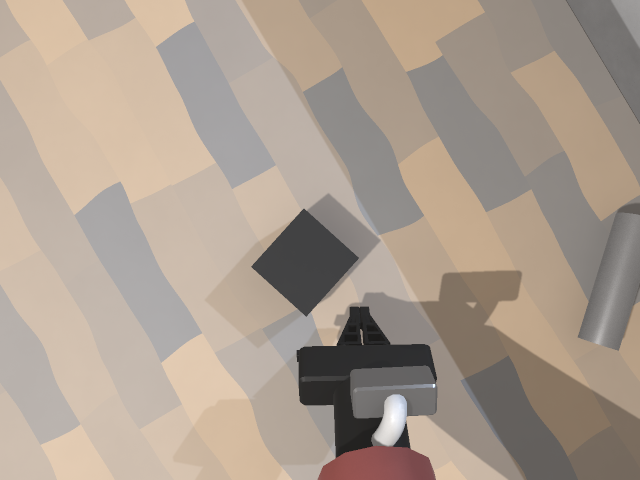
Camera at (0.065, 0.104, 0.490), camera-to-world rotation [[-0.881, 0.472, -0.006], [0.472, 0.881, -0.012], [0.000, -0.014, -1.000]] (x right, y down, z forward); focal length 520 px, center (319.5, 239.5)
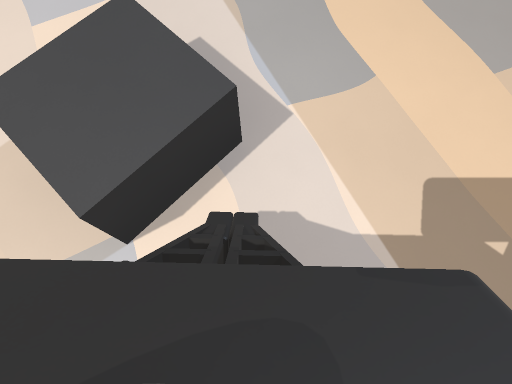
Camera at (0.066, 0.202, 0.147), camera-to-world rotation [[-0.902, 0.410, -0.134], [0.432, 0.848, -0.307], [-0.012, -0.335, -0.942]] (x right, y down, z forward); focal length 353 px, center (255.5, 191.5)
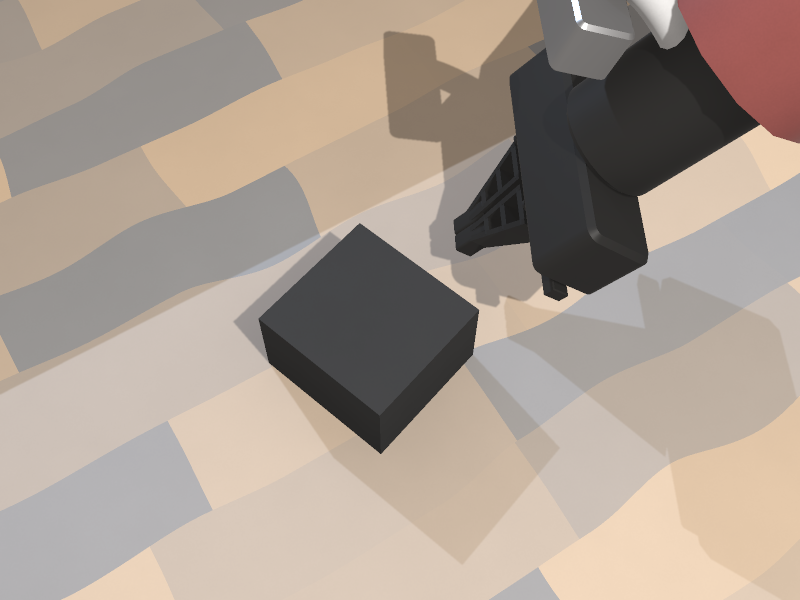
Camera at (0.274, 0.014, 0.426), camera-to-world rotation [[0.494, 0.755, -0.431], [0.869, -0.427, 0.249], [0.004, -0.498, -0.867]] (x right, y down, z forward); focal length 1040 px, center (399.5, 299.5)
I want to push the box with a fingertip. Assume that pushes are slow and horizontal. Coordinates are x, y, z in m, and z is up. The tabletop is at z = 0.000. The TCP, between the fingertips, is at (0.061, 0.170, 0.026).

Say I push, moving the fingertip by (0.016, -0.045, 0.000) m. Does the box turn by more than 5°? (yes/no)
no
